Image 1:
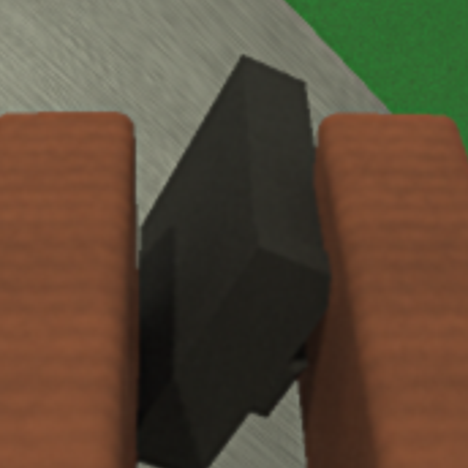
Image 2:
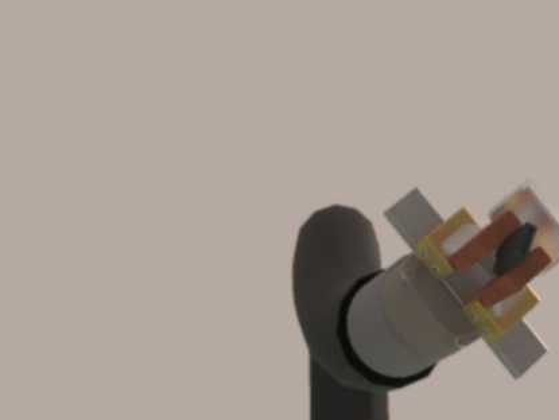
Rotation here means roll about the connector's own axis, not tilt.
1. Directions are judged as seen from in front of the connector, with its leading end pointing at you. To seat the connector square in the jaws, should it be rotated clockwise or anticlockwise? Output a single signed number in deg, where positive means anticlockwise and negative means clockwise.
-26
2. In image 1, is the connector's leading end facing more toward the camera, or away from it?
Away
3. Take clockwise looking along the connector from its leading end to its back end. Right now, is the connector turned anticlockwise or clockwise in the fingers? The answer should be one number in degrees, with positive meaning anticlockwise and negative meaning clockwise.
26
